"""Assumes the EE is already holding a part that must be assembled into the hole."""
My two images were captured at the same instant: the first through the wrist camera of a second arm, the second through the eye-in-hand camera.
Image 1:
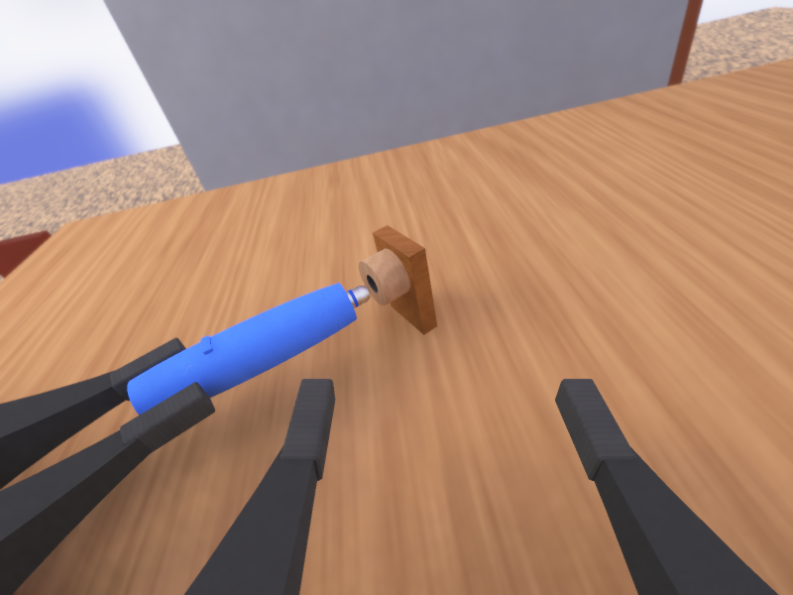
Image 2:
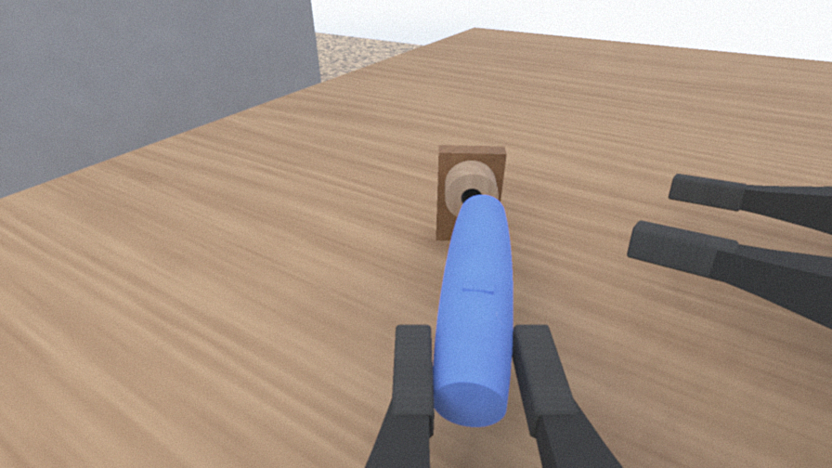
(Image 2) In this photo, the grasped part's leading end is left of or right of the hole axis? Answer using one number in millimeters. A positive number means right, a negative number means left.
3.7
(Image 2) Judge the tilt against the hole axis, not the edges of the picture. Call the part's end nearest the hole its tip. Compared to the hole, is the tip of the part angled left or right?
Right.
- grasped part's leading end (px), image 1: (367, 291)
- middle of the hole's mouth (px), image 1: (372, 283)
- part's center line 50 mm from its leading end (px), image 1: (231, 357)
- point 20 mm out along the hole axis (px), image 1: (325, 310)
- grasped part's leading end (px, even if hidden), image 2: (483, 201)
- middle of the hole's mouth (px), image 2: (471, 197)
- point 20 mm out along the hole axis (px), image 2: (475, 229)
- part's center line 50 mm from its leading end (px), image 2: (476, 304)
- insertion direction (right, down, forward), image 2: [0.05, -0.57, 0.82]
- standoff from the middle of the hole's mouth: 4.2 mm
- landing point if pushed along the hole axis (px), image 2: (482, 195)
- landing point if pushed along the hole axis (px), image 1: (376, 286)
